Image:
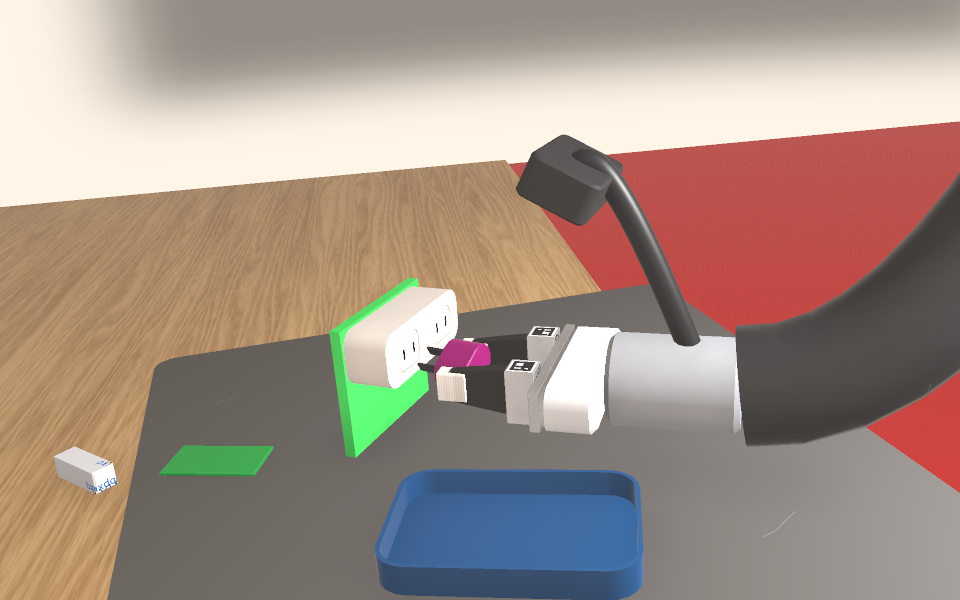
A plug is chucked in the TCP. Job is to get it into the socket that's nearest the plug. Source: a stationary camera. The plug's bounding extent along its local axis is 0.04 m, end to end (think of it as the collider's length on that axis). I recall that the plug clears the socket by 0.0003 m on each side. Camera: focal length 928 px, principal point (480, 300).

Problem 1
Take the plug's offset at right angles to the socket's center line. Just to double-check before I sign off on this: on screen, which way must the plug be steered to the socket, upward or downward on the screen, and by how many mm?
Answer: Upward, 3.5 mm
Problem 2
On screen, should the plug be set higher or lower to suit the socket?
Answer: higher
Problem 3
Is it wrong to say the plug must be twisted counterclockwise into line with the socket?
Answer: Yes
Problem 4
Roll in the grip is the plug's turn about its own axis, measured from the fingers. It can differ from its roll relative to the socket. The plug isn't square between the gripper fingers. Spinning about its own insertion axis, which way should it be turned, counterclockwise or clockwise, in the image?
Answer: clockwise
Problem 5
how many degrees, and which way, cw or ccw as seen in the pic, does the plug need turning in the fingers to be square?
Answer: 30.0° cw
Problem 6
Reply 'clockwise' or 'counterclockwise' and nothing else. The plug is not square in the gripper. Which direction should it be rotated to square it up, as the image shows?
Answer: clockwise
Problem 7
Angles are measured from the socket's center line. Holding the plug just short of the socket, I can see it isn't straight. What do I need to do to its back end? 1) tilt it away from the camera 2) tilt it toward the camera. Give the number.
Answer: 1
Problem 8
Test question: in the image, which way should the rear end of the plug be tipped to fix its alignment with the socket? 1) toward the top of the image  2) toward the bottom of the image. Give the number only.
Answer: 1
